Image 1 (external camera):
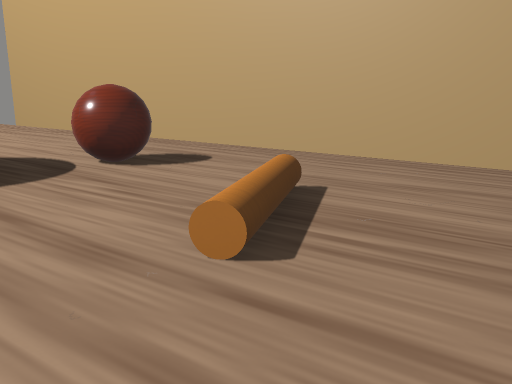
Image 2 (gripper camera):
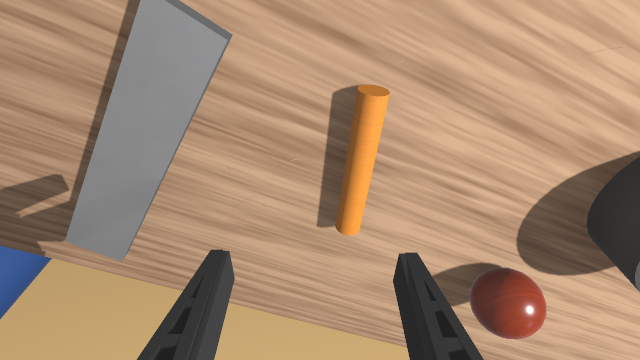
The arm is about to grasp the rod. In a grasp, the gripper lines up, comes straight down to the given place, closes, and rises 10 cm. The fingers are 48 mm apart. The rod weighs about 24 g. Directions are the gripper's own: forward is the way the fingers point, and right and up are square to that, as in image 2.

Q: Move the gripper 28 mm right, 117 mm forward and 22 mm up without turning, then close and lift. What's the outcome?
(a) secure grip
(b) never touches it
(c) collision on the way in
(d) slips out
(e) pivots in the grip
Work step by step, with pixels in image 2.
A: Open fingertips: (325, 69) and (413, 71)
Their height above the table: 6 mm
Way in: clear.
Between the pads: nothing. They close 3 mm to the side of it.
Answer: b

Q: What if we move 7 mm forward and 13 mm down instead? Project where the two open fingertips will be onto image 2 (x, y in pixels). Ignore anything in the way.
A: (242, 273) and (385, 275)
